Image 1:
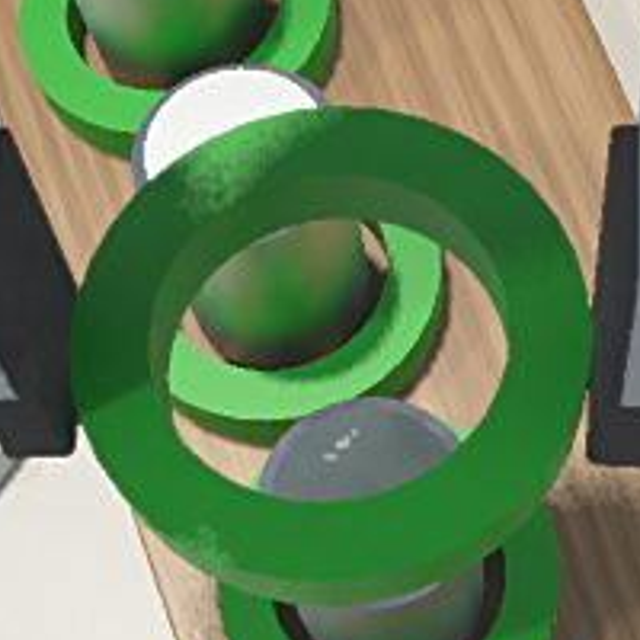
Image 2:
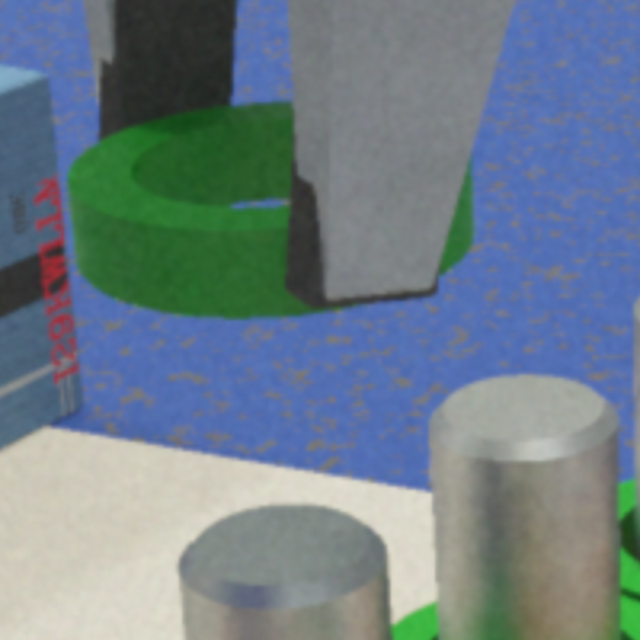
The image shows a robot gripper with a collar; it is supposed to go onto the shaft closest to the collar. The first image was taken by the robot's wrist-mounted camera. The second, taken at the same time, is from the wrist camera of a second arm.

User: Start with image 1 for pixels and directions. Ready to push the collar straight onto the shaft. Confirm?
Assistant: Yes. It's lined up and straight, so push it straight on.
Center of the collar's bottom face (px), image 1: [337, 370]
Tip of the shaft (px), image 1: [366, 497]
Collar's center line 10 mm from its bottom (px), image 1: [327, 333]
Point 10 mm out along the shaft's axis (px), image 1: [359, 473]
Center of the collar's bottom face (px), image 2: [275, 244]
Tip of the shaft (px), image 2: [281, 543]
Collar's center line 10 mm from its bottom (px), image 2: [269, 162]
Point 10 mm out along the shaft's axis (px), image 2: [276, 469]
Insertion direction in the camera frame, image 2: [0.06, 0.92, 0.39]
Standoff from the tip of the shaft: 38.3 mm
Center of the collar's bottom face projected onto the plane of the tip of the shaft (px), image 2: [296, 538]
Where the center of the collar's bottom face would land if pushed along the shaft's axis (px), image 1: [366, 479]
